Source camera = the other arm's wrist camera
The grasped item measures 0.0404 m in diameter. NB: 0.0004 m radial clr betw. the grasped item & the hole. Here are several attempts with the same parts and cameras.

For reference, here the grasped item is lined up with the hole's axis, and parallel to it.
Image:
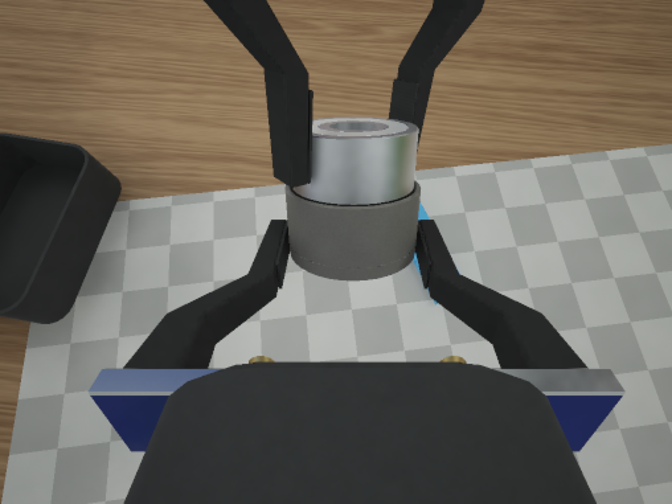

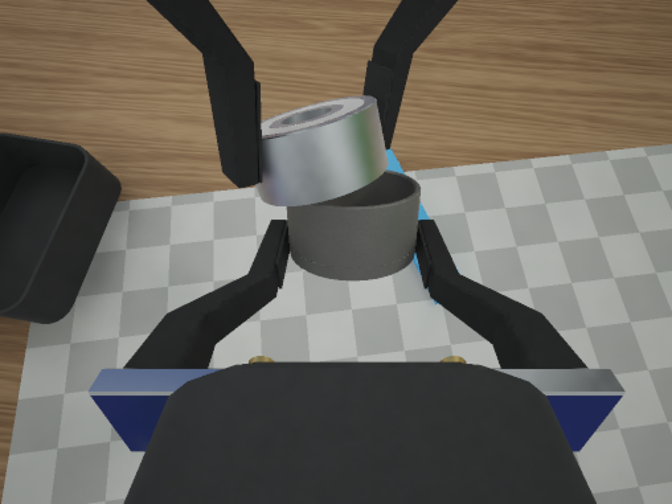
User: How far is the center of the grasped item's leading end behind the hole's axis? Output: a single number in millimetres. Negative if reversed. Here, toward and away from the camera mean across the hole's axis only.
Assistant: -8.4

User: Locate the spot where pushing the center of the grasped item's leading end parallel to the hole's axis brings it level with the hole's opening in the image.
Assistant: [324, 192]

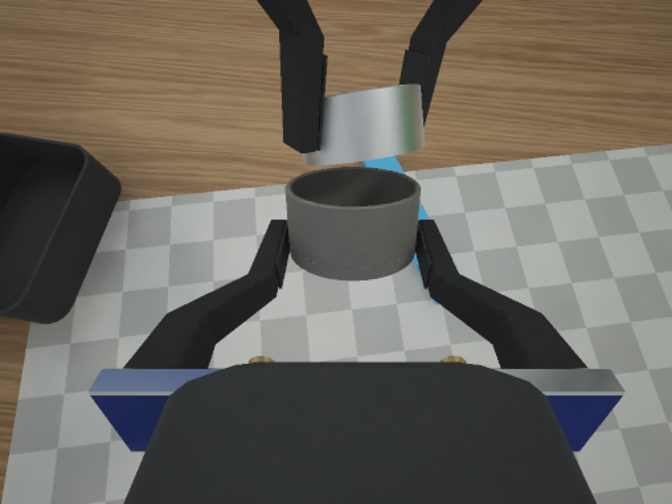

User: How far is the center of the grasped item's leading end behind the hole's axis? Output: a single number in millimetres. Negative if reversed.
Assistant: 4.7

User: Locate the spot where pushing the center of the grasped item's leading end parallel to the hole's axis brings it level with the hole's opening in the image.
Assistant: [363, 179]

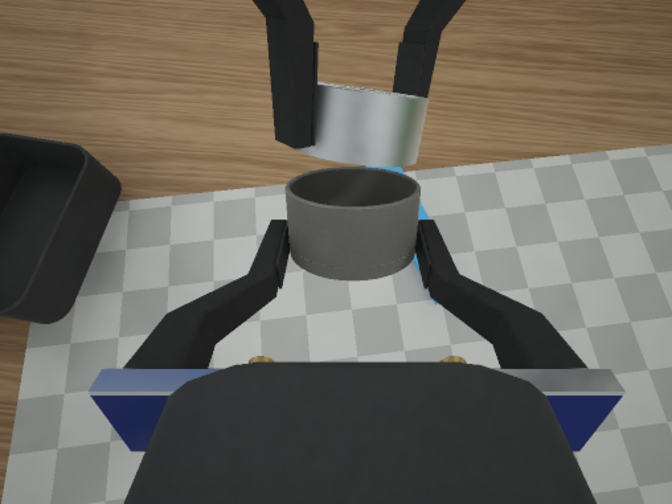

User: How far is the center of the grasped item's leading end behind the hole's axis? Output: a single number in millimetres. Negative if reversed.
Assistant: -0.3

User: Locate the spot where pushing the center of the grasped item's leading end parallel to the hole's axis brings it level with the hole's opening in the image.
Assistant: [353, 184]

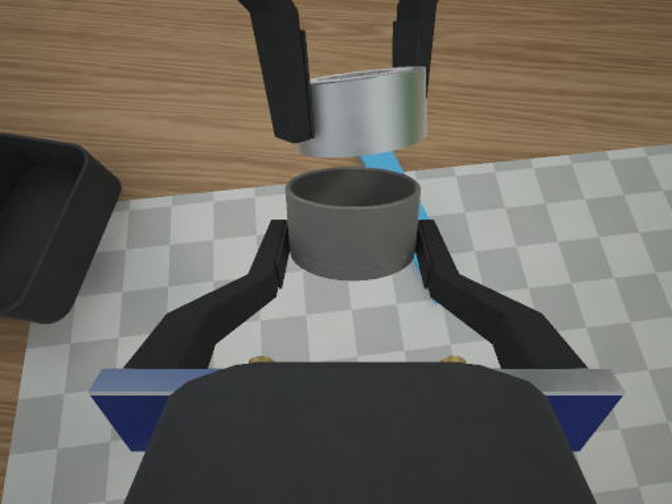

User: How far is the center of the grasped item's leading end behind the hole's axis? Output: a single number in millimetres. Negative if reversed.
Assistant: -2.0

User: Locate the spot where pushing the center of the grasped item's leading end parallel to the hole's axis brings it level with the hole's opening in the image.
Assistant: [360, 185]

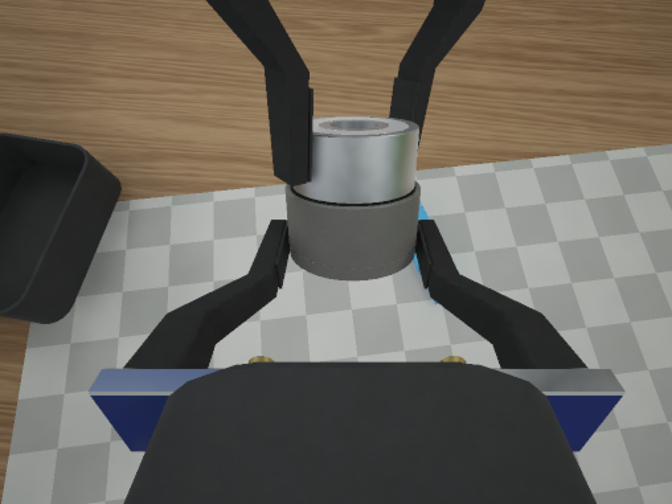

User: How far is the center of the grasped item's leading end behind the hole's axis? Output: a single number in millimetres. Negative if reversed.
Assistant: -0.2

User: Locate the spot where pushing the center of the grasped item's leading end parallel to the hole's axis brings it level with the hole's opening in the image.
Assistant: [353, 184]

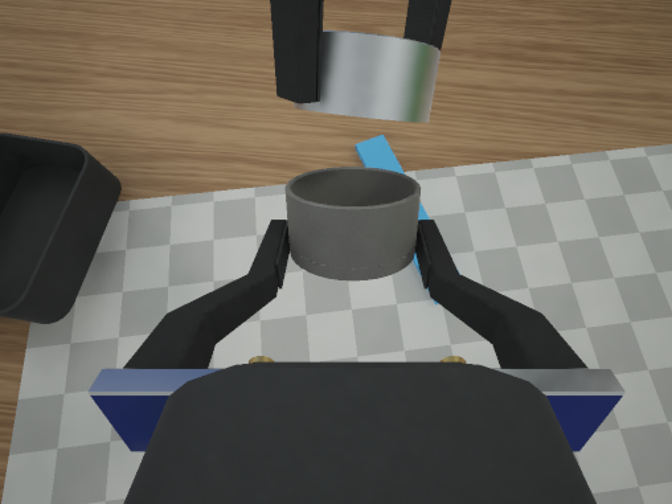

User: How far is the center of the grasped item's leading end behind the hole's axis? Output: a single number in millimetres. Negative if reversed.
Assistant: -2.9

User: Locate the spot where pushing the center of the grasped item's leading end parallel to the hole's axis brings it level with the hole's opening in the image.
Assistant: [360, 186]

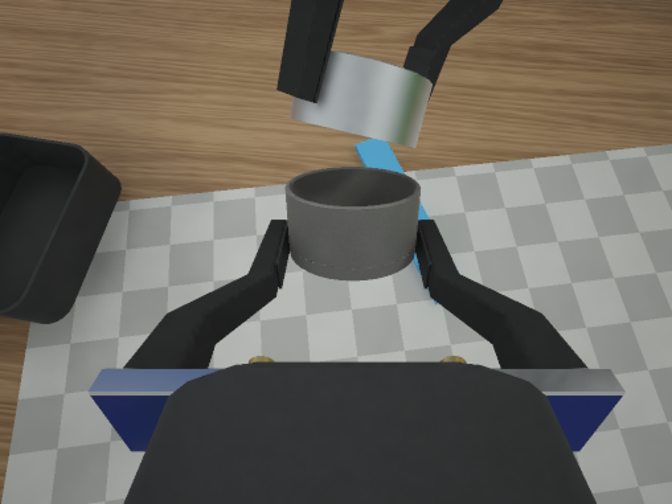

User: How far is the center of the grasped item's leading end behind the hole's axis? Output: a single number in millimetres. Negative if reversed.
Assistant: 0.1

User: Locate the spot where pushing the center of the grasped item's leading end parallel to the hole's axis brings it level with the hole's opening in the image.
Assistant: [352, 183]
